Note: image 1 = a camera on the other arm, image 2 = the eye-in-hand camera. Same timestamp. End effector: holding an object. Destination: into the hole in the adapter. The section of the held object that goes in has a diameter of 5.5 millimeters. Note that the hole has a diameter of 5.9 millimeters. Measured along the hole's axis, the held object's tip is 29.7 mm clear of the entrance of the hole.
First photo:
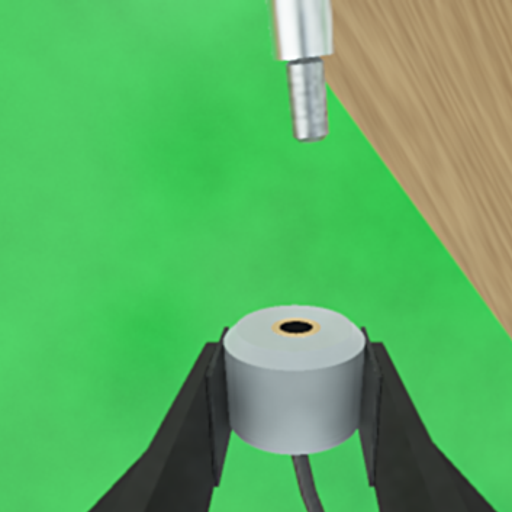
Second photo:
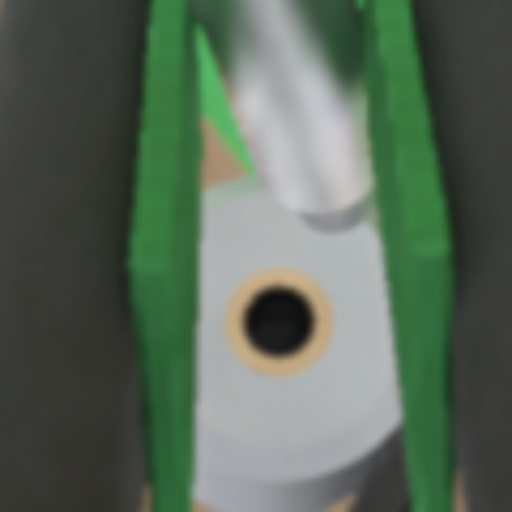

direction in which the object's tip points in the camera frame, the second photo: [0.06, 0.48, 0.87]
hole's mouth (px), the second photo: (279, 321)
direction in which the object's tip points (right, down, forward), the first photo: [0.10, 0.85, 0.51]
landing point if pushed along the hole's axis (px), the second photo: (318, 315)
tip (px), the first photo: (311, 140)
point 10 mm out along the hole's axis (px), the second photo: (282, 285)
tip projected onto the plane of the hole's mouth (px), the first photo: (309, 322)
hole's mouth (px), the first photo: (296, 327)
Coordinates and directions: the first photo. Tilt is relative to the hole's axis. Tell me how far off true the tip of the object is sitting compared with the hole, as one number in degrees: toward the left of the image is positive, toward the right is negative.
-6°
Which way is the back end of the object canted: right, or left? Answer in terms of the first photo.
It's canted left.
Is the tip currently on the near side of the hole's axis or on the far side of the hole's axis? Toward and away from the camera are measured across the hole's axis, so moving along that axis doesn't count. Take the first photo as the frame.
far side
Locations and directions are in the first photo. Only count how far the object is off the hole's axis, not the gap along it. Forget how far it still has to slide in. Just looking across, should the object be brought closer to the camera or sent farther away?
closer
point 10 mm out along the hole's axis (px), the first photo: (295, 271)
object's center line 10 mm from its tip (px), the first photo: (304, 64)
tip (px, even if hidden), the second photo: (335, 197)
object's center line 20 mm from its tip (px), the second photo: (305, 97)
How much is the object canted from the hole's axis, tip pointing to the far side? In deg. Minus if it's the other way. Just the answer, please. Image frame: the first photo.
5
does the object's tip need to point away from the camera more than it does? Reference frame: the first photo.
no
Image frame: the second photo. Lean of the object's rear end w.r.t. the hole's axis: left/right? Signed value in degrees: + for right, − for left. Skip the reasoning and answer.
-7
